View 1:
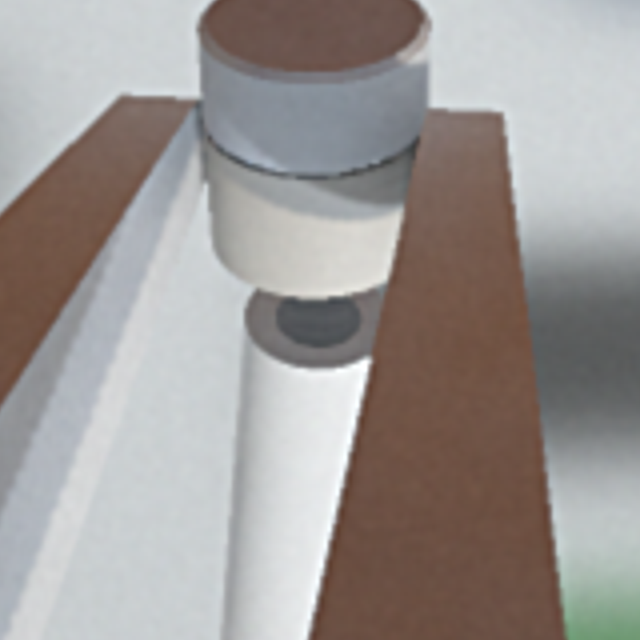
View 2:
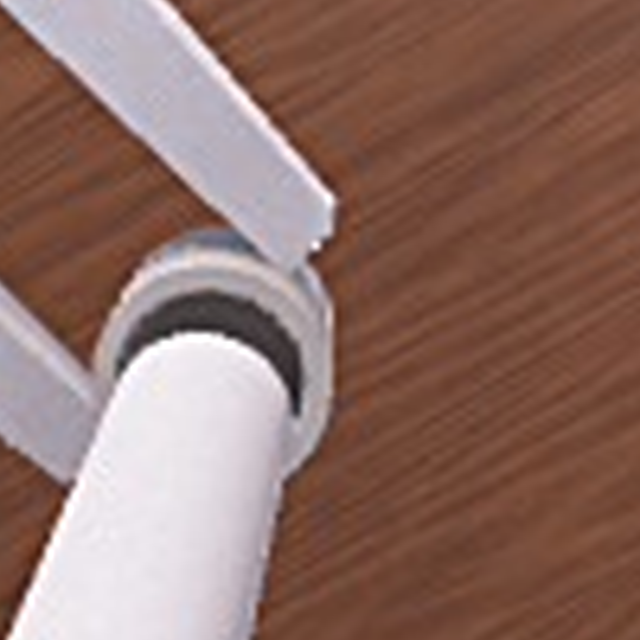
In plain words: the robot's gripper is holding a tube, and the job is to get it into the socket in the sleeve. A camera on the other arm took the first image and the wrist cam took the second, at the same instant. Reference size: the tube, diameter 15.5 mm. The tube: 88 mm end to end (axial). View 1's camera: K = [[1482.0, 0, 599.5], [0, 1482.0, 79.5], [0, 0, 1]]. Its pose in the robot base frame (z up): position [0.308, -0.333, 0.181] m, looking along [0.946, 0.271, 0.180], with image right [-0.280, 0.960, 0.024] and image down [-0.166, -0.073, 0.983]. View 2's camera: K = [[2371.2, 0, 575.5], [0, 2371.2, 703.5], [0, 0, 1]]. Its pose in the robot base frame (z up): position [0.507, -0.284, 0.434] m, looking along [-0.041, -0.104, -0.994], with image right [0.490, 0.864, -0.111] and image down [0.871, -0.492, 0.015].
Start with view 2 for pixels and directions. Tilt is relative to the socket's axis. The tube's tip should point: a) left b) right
a
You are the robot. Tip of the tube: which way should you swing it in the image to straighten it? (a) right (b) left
b
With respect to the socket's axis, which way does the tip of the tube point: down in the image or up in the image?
up
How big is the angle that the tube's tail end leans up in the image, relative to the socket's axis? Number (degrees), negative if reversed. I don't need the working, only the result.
-6
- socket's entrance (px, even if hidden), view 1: (319, 229)
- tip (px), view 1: (318, 316)
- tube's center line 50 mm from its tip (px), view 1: (285, 607)
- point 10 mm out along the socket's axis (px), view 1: (321, 305)
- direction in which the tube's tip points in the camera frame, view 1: [0.19, -0.81, -0.55]
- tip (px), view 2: (203, 420)
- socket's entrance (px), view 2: (212, 385)
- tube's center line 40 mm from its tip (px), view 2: (144, 605)
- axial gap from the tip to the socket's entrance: 12 mm
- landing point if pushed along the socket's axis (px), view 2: (212, 390)
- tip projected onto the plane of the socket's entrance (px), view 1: (316, 226)
